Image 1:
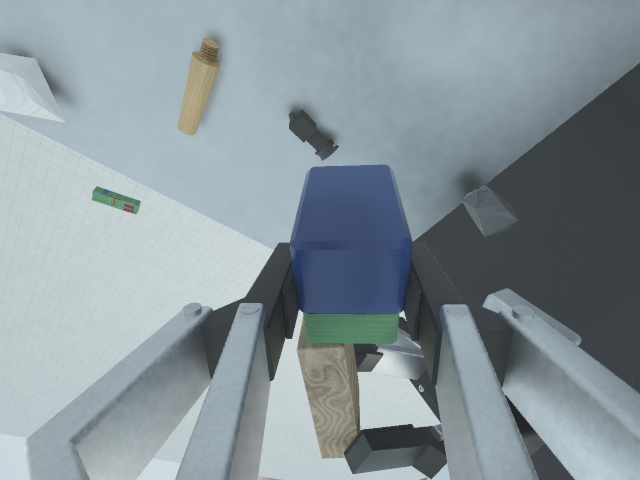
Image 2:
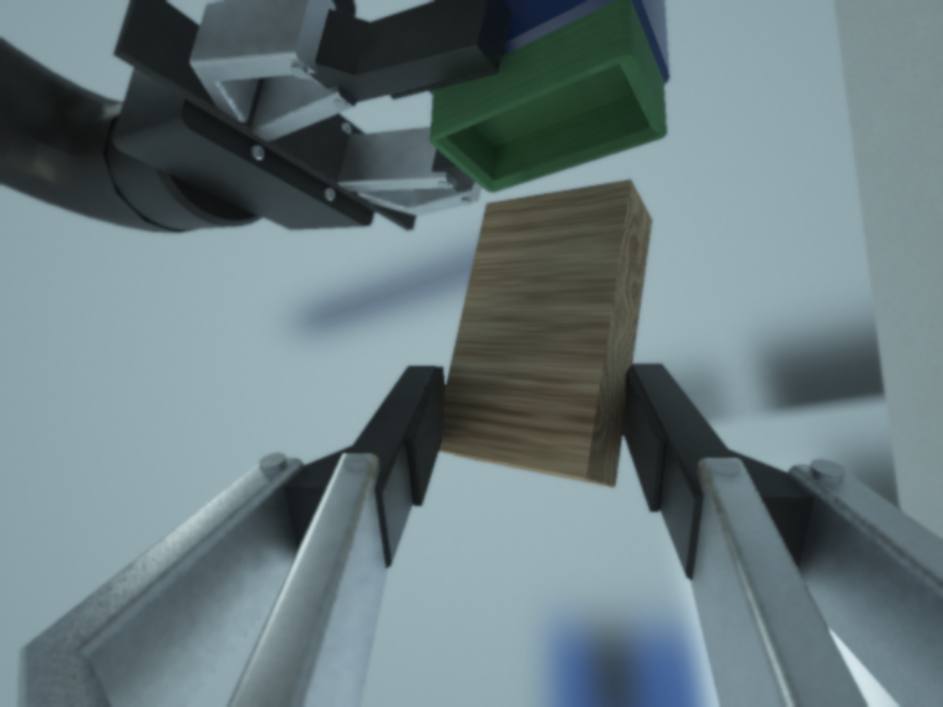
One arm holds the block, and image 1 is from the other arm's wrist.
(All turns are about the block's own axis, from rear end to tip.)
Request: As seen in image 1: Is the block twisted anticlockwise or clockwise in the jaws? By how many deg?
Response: Clockwise, 27 degrees
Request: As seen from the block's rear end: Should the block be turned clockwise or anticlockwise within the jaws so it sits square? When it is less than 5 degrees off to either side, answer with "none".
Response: Clockwise
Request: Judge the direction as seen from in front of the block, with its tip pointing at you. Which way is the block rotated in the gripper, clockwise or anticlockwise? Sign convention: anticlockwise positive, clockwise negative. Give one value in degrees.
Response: -27
